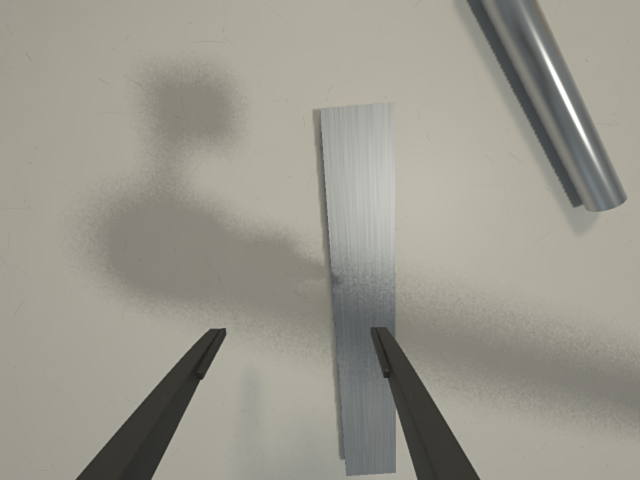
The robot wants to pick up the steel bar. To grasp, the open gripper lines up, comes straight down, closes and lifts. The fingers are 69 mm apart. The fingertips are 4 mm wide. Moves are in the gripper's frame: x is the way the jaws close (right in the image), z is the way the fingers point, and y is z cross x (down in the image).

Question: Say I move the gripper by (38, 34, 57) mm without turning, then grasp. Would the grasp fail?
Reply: No.

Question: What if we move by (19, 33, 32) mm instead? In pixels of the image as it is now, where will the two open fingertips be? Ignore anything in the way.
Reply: (278, 346) and (389, 345)

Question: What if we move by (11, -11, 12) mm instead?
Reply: (252, 297) and (387, 296)

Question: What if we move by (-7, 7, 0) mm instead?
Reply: (212, 343) and (354, 342)

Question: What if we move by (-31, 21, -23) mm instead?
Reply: (141, 406) and (305, 405)

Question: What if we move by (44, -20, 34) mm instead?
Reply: (317, 265) and (437, 264)

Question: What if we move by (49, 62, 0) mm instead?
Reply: (328, 430) and (455, 428)

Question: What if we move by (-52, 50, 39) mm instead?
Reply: (174, 363) and (278, 362)
